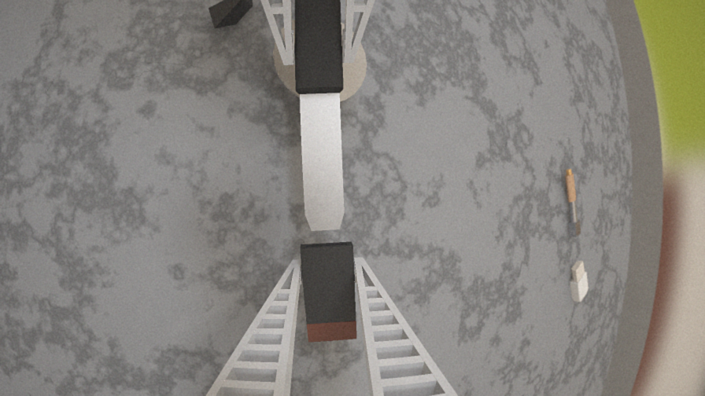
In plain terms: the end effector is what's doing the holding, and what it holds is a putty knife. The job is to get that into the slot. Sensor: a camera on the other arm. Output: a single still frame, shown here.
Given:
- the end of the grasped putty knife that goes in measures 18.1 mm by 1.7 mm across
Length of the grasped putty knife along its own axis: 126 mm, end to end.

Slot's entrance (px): (326, 245)
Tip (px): (325, 230)
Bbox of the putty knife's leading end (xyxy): [311, 229, 339, 230]
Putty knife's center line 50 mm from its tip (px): (320, 122)
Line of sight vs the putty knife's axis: 78 degrees
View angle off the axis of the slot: 75 degrees
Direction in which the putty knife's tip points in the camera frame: [0.04, 0.99, 0.12]
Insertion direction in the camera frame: [0.04, 0.99, 0.12]
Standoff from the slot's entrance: 7 mm
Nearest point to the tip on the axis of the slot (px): (325, 230)
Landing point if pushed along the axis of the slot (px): (326, 245)

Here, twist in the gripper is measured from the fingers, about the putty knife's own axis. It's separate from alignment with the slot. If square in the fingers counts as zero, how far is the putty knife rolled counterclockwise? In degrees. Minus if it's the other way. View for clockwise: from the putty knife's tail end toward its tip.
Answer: 0

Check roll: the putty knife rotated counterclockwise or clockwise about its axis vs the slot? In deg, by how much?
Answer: 0 degrees

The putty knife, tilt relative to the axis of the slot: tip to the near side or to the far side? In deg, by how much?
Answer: 0 degrees
